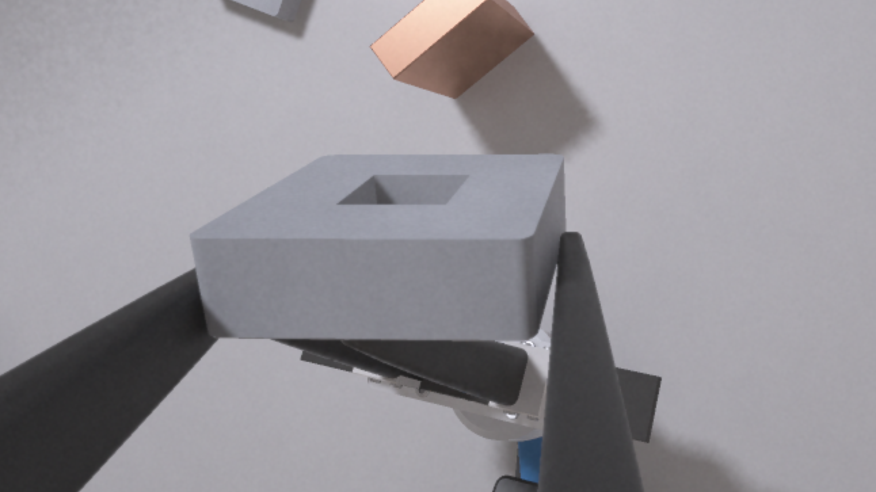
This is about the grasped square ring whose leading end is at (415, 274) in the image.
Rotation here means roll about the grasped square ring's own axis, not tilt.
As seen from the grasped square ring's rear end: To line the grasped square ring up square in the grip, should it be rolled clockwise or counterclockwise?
counterclockwise

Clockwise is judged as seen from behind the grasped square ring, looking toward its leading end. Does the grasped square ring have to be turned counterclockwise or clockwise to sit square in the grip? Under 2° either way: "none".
counterclockwise
